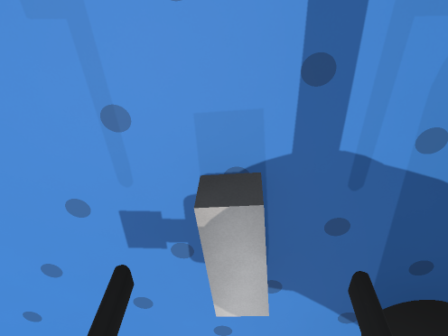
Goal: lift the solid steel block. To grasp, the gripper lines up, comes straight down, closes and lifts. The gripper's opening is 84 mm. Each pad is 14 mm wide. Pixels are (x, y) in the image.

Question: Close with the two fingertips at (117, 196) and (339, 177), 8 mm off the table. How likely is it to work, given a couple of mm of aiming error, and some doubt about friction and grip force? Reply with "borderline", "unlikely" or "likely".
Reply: likely
